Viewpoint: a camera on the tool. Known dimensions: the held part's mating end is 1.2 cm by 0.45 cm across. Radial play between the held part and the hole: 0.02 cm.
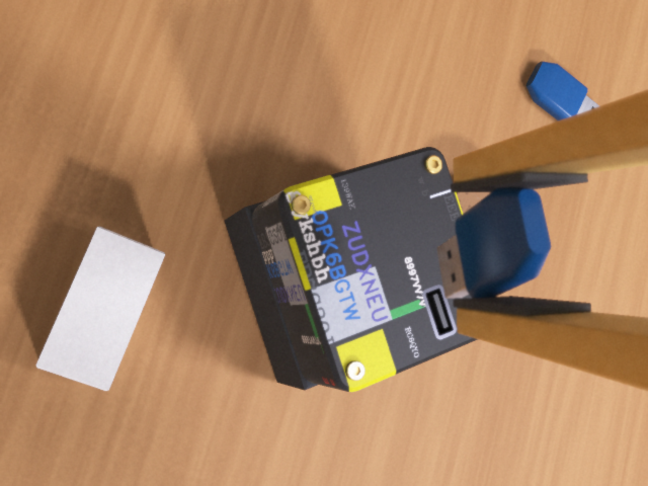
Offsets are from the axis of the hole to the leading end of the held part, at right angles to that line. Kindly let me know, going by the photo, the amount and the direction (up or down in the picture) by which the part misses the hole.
Up, 9.6 mm
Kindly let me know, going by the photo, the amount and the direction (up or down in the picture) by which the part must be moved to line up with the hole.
Down, 9.6 mm
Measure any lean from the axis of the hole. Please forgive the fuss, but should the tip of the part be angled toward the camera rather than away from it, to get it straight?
Yes
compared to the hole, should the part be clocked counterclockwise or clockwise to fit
counterclockwise
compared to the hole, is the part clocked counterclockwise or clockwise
clockwise
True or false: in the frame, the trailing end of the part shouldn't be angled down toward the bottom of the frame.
False
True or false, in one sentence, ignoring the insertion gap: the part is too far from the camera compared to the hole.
False, it is not too far from the camera.
